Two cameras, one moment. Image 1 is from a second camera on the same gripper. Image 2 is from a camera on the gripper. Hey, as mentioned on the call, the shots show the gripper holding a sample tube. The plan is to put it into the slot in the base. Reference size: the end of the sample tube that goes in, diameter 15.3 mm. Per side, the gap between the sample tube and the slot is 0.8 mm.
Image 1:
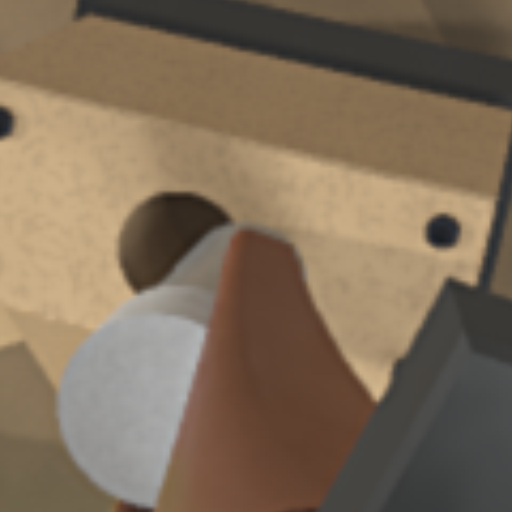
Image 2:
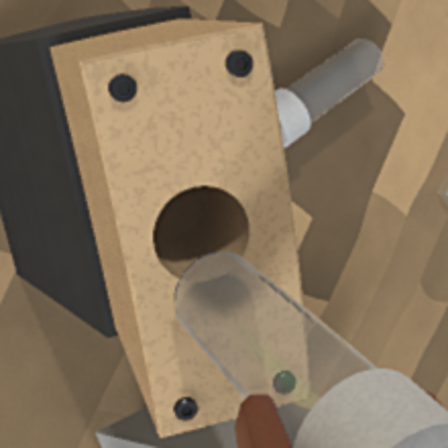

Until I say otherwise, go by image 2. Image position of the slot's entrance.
(202, 234)
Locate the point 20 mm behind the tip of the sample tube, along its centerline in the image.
(267, 344)
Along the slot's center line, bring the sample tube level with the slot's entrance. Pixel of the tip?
(209, 286)
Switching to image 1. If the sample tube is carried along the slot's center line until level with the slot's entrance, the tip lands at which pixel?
(251, 274)
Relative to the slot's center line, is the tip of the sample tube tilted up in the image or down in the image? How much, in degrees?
down, 5.7°
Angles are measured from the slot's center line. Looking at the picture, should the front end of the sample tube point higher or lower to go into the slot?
higher
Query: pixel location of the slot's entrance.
(181, 254)
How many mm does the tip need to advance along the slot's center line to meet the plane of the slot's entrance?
3.0 mm
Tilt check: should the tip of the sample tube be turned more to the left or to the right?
right
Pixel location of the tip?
(247, 281)
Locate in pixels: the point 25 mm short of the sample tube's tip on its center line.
(215, 327)
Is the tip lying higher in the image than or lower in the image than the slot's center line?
lower
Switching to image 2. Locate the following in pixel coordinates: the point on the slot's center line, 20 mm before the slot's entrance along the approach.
(239, 275)
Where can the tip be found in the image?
(214, 292)
